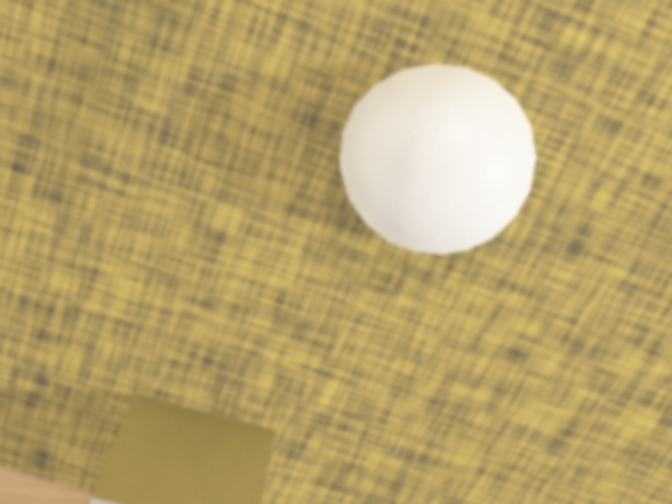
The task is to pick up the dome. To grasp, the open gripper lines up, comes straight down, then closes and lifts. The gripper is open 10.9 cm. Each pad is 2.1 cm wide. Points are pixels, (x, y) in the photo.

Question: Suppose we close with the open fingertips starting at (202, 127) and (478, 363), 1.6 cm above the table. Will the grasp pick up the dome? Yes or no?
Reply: No
